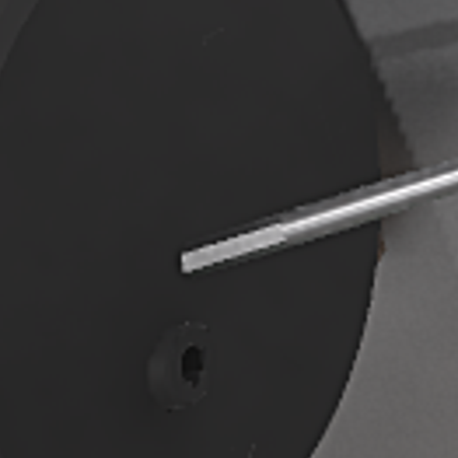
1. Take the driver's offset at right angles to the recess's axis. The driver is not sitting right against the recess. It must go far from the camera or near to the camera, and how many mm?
Far from the camera, by 5.1 mm.
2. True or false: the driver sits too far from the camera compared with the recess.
False
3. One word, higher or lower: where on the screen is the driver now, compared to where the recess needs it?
higher
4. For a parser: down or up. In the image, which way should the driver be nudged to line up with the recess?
down
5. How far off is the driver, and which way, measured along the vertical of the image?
9.9 mm toward the top
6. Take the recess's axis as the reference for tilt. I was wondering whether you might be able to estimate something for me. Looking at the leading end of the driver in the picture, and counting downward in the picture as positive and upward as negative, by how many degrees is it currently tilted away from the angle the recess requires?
+8°
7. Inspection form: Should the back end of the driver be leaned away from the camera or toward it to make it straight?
The back end should be leaned 11° toward the camera.
